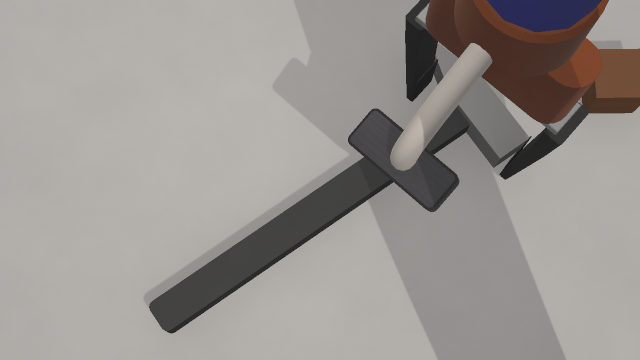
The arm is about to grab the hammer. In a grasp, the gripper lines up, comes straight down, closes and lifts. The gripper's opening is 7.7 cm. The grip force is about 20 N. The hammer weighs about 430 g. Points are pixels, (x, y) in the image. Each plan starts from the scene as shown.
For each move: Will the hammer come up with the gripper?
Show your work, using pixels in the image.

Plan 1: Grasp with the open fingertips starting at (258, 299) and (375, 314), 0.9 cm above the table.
Way in: clear.
Between the pads: nothing. They close 1.0 cm to the side of it.
Answer: No

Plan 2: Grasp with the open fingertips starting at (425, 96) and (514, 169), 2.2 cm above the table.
Way in: clear.
The fingers overlap it by 0.3 cm from their tips.
They meet a corner or a slope.
That's too steep for friction to hold.
Answer: No

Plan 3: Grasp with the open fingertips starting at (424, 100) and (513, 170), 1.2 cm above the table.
Way in: clear.
The fingers overlap it by 1.3 cm from their tips.
Width at the pads: 6.0 cm
Once gripped, the pads press on it about 15° from head-on.
Weight: about 430 g
Center of mass: (453, 123), 1.3 cm horizontally from the middle of where it's gripped
The pads can hold that.
Answer: Yes

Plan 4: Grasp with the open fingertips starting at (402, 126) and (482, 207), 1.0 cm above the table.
Way in: clear.
The fingers overlap it by 0.9 cm from their tips.
Width at the pads: 2.5 cm
Once gripped, the pads press on it head-on.
Weight: about 430 g
Center of mass: (453, 123), 2.7 cm horizontally from the middle of where it's gripped
The pads can hold that.
Answer: Yes

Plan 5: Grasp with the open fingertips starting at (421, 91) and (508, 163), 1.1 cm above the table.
Way in: clear.
The fingers overlap it by 1.4 cm from their tips.
Width at the pads: 6.3 cm
Once gripped, the pads press on it about 15° from head-on.
Weight: about 430 g
Center of mass: (453, 123), 1.3 cm horizontally from the middle of where it's gripped
The pads can hold that.
Answer: Yes

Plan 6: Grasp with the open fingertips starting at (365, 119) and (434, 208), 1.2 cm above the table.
Way in: clear.
The fingers overlap it by 0.7 cm from their tips.
Width at the pads: 2.3 cm
Once gripped, the pads press on it head-on.
Weight: about 430 g
Center of mass: (453, 123), 4.8 cm horizontally from the middle of where it's gripped
The pads can hold that.
Answer: Yes

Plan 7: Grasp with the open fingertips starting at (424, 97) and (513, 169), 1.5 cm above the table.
Way in: clear.
The fingers overlap it by 1.0 cm from their tips.
Width at the pads: 5.9 cm
Once gripped, the pads press on it about 15° from head-on.
Weight: about 430 g
Center of mass: (453, 123), 1.3 cm horizontally from the middle of where it's gripped
The pads can hold that.
Answer: Yes

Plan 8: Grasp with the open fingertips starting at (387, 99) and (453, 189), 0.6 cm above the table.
Way in: clear.
The fingers overlap it by 1.3 cm from their tips.
Width at the pads: 2.1 cm
Once gripped, the pads press on it head-on.
Weight: about 430 g
Center of mass: (453, 123), 2.6 cm horizontally from the middle of where it's gripped
The pads can hold that.
Answer: Yes
